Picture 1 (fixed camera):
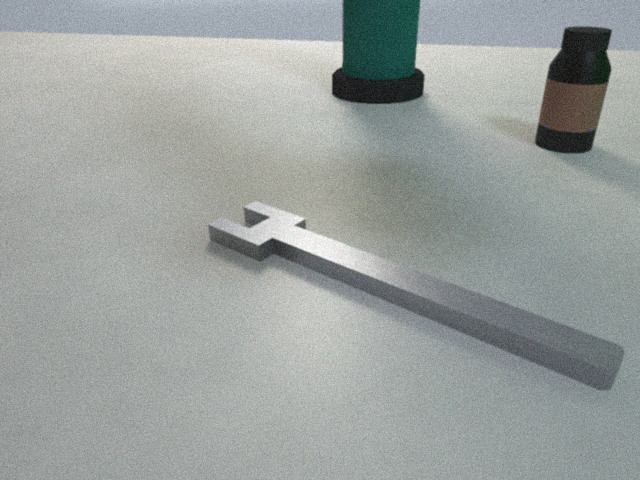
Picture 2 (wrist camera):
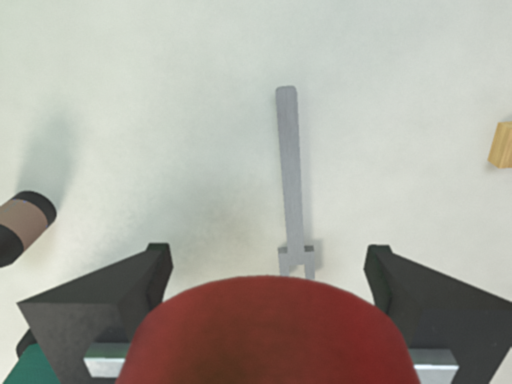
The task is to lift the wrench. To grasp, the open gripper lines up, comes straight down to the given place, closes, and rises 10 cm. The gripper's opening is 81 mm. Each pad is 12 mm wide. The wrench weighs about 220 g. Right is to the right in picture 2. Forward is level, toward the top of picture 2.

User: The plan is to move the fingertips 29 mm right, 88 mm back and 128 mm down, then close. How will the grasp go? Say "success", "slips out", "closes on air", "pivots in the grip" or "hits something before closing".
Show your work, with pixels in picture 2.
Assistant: Open fingertips: (252, 235) and (343, 236)
Their height above the table: 5 mm
Way in: clear.
The fingers overlap it by 4 mm from their tips.
Width at the pads: 15 mm
Once gripped, the pads press on it head-on.
Weight: about 220 g
Center of mass: (293, 206), 31 mm horizontally from the middle of where it's gripped
The pads can hold that.
Answer: success
